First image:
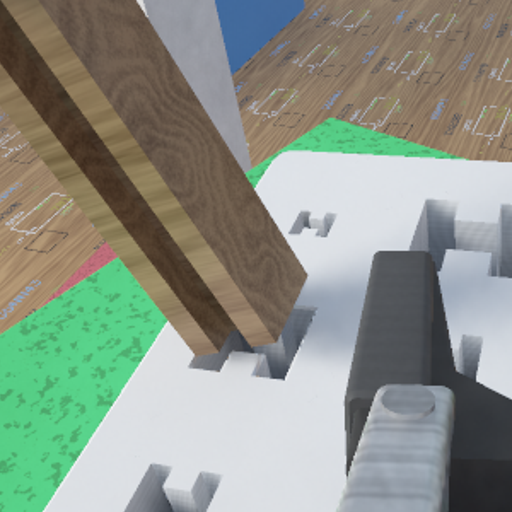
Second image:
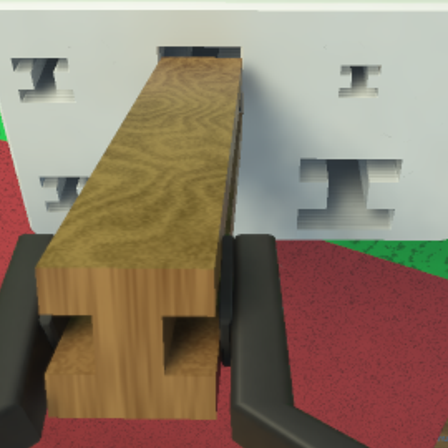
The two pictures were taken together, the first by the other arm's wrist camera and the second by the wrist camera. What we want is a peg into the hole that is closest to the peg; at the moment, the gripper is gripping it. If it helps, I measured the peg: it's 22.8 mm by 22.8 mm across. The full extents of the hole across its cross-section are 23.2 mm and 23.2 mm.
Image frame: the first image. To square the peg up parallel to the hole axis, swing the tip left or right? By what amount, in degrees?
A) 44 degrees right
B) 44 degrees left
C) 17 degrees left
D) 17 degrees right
C

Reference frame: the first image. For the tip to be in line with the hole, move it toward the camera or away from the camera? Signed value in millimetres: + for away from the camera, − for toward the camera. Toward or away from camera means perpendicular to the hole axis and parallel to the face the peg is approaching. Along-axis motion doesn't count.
0

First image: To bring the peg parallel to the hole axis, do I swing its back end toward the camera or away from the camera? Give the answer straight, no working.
Toward

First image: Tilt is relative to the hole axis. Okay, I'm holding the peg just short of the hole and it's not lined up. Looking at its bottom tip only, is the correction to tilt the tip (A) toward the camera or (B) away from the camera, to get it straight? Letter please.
B

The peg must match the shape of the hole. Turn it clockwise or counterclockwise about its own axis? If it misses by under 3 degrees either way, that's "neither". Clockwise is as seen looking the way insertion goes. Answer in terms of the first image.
neither

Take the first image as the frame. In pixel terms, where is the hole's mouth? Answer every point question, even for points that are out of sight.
x=255, y=336

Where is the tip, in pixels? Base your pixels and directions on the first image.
x=253, y=315

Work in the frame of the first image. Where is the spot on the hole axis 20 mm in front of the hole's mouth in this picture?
x=238, y=273

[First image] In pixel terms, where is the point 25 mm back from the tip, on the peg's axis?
x=196, y=234

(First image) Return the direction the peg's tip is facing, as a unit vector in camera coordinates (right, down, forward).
[0.41, 0.76, 0.50]

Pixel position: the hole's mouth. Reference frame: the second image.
x=201, y=81

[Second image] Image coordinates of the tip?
x=202, y=96

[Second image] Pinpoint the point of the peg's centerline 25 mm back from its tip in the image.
x=194, y=124

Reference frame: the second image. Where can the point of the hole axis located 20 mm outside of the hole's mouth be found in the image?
x=196, y=124

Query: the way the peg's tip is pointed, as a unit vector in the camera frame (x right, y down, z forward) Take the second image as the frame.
[0.01, -0.27, 0.96]

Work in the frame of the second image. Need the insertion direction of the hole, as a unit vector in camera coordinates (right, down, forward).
[0.00, -0.58, 0.81]

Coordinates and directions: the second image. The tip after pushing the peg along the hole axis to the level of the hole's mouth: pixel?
x=204, y=83

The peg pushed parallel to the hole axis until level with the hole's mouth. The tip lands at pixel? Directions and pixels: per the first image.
x=258, y=334
